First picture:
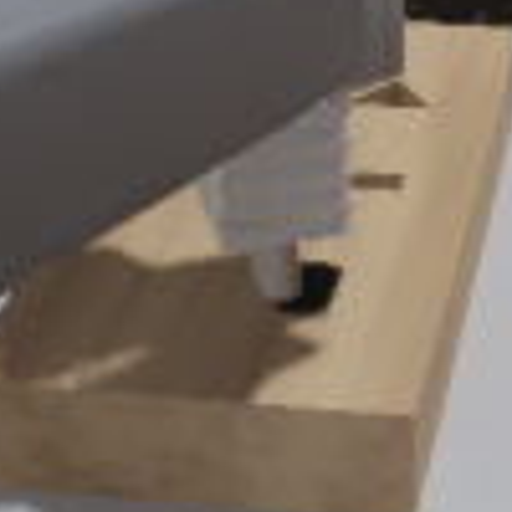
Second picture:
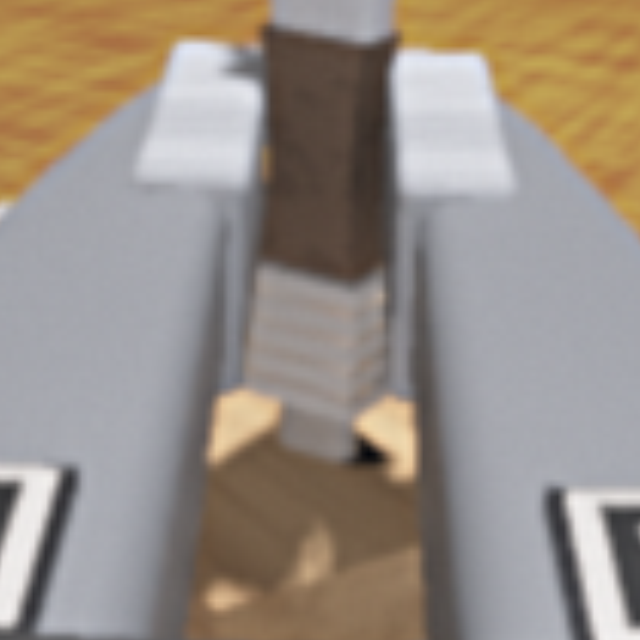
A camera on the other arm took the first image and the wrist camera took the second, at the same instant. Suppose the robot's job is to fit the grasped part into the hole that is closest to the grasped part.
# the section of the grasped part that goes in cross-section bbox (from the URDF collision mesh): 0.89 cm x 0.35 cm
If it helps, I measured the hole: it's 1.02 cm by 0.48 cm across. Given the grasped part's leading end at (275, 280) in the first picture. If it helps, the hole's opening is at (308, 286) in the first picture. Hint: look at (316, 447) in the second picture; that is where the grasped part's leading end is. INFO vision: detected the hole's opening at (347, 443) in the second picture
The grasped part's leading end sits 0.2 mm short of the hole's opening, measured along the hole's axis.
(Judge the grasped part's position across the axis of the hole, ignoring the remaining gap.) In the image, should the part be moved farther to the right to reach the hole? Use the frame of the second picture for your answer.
Yes
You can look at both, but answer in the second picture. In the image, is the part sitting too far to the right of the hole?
No
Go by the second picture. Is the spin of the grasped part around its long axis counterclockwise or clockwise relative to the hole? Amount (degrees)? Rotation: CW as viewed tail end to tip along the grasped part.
25° counterclockwise
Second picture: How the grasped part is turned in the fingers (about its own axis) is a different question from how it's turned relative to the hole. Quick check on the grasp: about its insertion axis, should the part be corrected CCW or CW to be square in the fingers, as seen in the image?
CCW
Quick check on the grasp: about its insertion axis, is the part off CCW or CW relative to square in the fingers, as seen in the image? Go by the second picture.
CW
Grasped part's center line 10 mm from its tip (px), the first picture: (270, 184)
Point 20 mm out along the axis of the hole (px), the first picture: (301, 89)
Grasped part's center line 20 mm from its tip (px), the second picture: (322, 269)
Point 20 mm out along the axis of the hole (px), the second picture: (354, 266)
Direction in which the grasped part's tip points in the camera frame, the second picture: [-0.04, 0.95, 0.32]
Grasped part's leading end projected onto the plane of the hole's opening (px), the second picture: (316, 448)
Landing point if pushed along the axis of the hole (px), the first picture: (275, 281)
